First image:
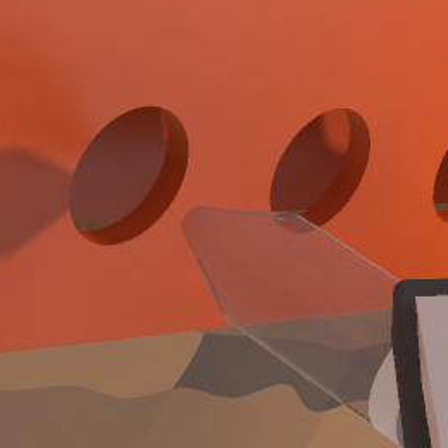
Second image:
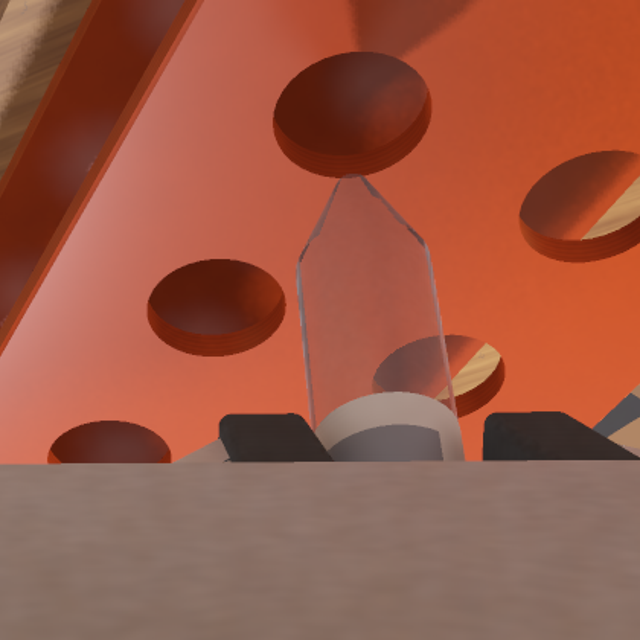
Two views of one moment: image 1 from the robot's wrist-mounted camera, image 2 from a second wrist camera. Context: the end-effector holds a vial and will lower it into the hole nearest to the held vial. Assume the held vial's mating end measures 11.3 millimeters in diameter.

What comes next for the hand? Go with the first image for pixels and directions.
It's lined up and straight, so slide it straight in.
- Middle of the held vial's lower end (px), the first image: (193, 220)
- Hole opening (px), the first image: (130, 176)
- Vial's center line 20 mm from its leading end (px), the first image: (344, 323)
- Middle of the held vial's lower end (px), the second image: (352, 186)
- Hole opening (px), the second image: (352, 117)
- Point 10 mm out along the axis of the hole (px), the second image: (362, 193)
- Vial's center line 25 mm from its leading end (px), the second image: (380, 402)
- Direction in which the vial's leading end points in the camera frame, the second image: [-0.01, -0.81, 0.58]
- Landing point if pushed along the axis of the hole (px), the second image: (343, 122)
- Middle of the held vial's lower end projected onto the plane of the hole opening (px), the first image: (135, 180)
